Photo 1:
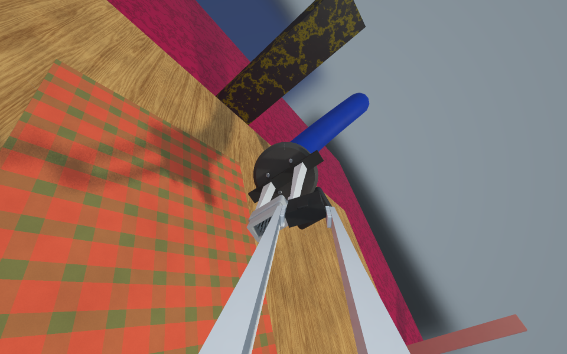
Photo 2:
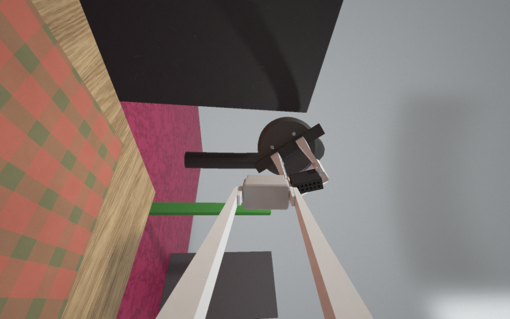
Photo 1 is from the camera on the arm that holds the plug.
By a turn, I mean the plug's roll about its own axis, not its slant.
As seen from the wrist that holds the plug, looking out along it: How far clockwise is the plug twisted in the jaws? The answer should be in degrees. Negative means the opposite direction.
-18.6
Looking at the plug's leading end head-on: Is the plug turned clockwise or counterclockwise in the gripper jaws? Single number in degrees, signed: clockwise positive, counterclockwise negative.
+18.6
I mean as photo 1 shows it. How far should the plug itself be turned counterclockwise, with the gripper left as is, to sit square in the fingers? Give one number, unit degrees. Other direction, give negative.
-18.6
